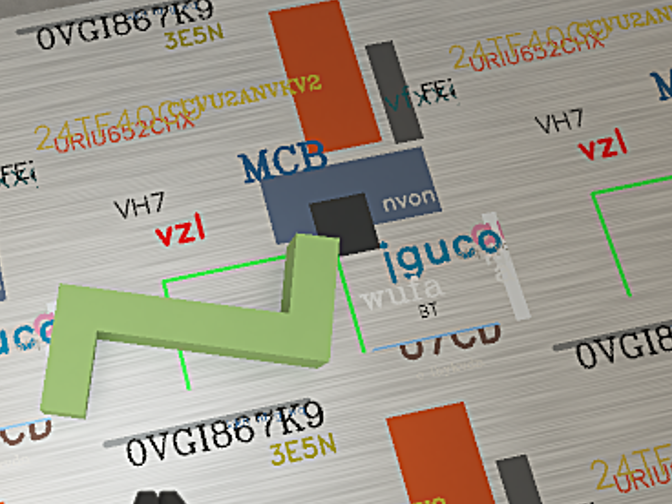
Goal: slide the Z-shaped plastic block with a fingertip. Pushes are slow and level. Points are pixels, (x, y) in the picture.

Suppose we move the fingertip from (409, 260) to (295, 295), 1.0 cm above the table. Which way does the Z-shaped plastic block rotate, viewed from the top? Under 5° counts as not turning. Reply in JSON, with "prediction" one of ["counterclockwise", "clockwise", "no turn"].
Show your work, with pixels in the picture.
In the picture, it goes mostly left.
The center of mass is at (190, 326).
The push's line passes through the center of mass.
Pushing left, through the center of mass, slides it with almost no turn.
Answer: {"prediction": "no turn"}
